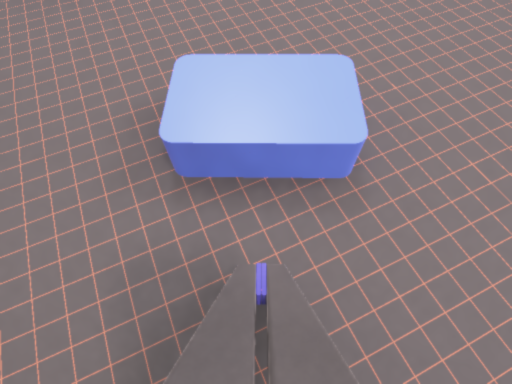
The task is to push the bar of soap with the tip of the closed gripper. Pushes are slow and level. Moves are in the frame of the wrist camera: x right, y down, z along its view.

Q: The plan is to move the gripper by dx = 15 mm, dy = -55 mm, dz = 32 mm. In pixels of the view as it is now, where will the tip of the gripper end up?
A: (291, 139)

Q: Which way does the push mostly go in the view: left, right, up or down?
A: up

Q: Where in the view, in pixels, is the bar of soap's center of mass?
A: (262, 114)

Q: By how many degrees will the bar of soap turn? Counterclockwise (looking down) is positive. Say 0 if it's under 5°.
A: 12

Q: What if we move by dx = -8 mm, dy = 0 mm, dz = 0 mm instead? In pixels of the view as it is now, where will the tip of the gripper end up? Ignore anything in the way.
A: (240, 268)
